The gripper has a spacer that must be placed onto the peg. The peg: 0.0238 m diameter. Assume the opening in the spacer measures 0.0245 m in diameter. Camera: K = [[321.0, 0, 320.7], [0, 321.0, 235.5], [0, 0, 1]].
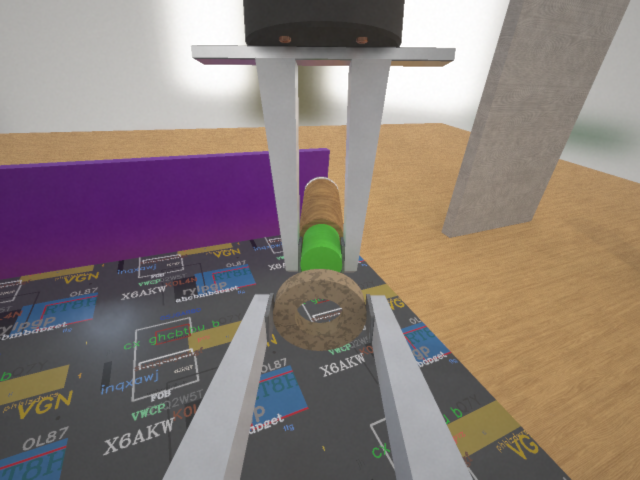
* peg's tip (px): (321, 265)
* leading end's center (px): (319, 305)
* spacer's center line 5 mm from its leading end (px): (319, 312)
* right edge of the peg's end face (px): (342, 265)
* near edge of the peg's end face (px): (321, 246)
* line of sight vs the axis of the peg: 32 degrees
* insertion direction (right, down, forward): [0.00, -0.45, 0.89]
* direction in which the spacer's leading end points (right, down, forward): [0.00, -0.49, 0.87]
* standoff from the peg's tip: 23.4 mm
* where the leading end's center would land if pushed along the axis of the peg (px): (320, 279)
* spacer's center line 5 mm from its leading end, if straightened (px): (319, 311)
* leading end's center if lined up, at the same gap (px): (321, 289)

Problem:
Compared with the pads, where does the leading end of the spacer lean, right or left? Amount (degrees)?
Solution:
0 degrees

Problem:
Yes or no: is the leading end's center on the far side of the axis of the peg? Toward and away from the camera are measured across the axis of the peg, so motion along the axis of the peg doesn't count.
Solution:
yes

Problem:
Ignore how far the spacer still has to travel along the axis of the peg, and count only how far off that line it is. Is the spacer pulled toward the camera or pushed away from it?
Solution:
pushed
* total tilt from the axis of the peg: 2 degrees
